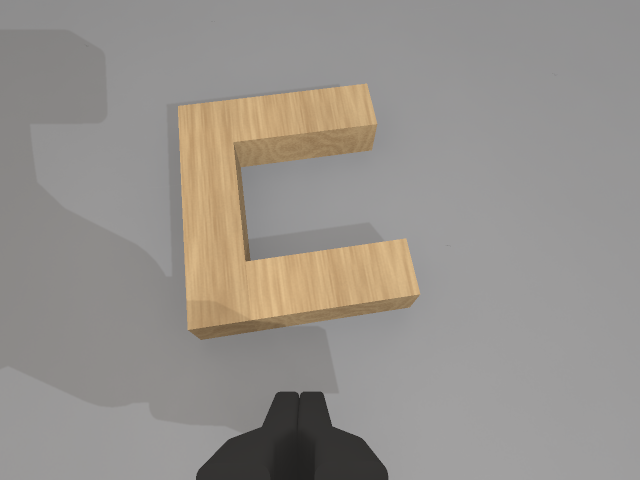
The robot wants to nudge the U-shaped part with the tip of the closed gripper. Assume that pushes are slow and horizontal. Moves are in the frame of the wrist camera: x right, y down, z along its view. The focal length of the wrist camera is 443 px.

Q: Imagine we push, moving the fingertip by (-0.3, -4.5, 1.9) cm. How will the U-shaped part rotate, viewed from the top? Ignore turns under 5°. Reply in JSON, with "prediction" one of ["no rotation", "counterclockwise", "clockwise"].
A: {"prediction": "no rotation"}
